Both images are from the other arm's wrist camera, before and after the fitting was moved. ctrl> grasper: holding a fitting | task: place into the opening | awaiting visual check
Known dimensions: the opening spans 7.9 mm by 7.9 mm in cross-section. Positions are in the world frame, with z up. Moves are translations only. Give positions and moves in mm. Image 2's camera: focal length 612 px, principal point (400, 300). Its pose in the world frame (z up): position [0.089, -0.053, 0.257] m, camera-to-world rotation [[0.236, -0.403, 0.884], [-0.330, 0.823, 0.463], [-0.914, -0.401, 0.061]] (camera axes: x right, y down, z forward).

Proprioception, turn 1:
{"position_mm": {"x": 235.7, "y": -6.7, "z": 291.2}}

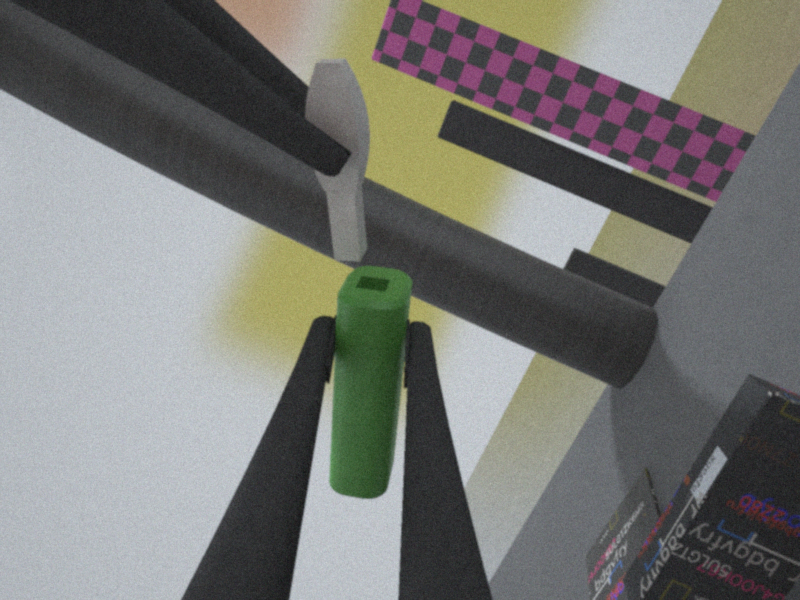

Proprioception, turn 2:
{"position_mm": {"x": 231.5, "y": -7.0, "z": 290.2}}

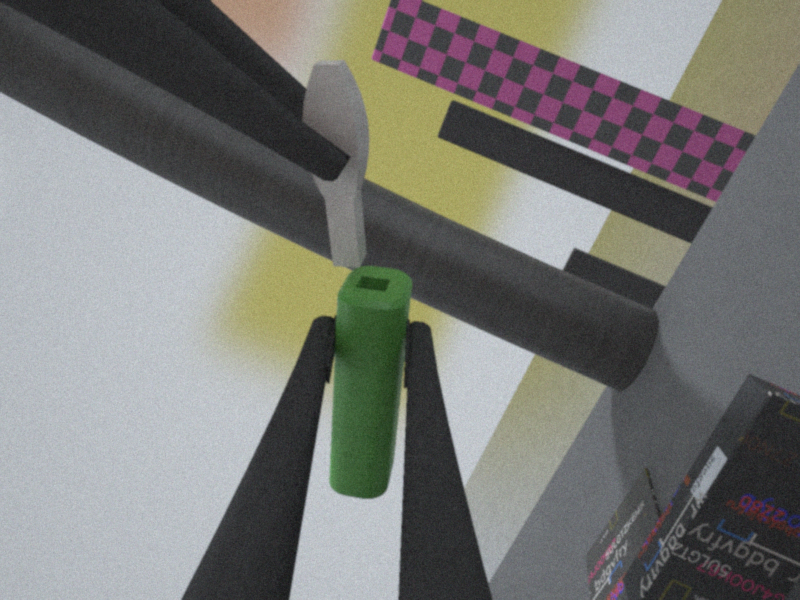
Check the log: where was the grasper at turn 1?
{"x": 235.7, "y": -6.7, "z": 291.2}

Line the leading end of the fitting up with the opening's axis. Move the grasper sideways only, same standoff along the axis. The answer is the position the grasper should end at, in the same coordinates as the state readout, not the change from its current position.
{"x": 227.0, "y": -9.0, "z": 282.5}

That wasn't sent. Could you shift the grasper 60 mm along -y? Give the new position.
{"x": 231.5, "y": -67.0, "z": 290.2}
